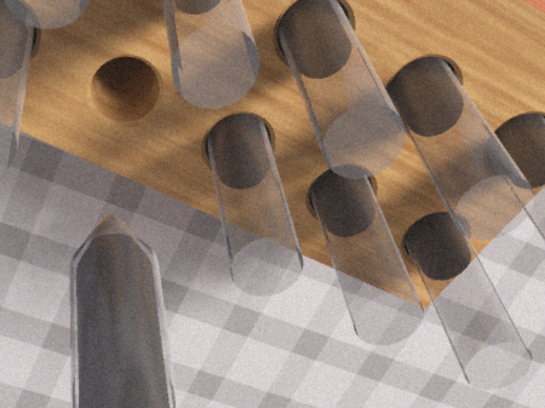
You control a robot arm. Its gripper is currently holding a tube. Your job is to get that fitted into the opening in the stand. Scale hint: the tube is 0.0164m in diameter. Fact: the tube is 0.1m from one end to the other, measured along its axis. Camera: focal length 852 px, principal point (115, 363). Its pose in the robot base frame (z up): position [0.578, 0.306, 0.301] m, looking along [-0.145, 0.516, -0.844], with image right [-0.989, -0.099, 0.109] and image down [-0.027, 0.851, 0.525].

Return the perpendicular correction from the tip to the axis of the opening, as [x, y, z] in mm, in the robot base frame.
[-4.9, 5.6, -0.8]

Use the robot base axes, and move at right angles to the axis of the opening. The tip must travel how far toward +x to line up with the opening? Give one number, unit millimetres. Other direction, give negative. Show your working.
Move to the right ≈ 4.0 mm, along [-0.99, -0.13, 0.10]
Move further from the camera ≈ 6.3 mm, along [-0.15, 0.97, -0.19]
x: 4.0 × -0.99 + 6.3 × -0.15 = -4.9 mm
=> -4.9

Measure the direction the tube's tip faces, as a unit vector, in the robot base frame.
[-0.04, -0.22, -0.97]

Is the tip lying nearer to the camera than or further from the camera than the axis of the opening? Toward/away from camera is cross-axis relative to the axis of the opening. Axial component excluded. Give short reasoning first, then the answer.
Tip at (110, 223), opening at (125, 92)
Gap along the axis ≈ 69.4 mm
Pushed straight in, it lands at (108, 69)
Its miss has a component of 23.6 px nearer to the camera
Scale that way ≈ 3.73 px/mm
Offset = 23.6 / 3.73 = 6.3 mm
=> nearer

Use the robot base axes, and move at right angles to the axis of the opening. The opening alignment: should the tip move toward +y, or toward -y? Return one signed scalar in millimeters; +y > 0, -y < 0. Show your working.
Move to the right ≈ 4.0 mm, along [-0.99, -0.13, 0.10]
Move further from the camera ≈ 6.3 mm, along [-0.15, 0.97, -0.19]
y: 4.0 × -0.13 + 6.3 × 0.97 = 5.6 mm
=> 5.6

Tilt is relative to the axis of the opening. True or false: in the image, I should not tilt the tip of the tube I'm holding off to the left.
True
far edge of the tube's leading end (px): (111, 232)
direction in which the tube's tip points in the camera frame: [-0.05, -0.70, 0.71]
